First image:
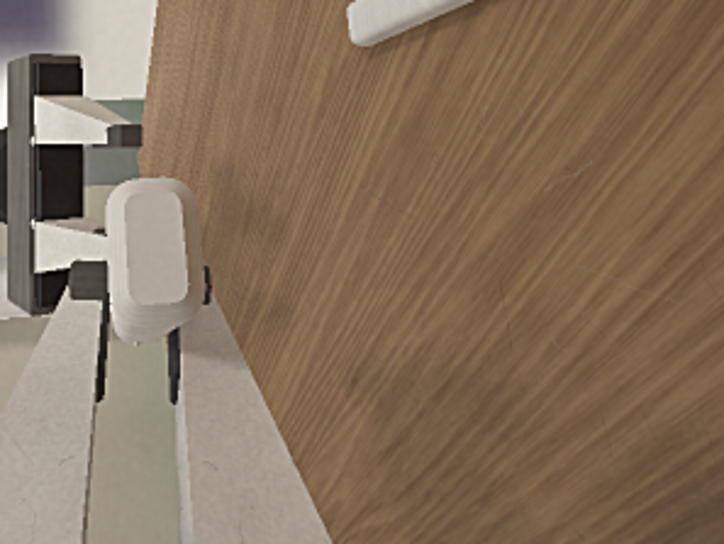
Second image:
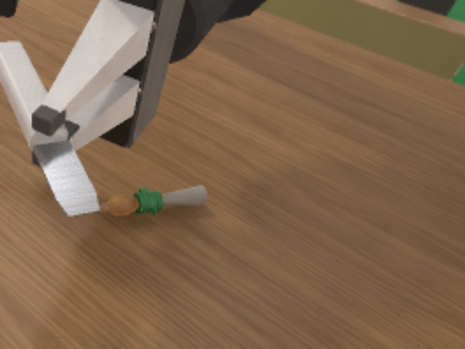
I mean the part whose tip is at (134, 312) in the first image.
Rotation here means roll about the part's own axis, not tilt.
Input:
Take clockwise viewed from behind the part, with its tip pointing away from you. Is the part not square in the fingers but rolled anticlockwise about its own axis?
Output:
Yes
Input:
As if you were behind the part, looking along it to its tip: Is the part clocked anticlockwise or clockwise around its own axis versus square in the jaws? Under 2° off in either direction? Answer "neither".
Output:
Anticlockwise
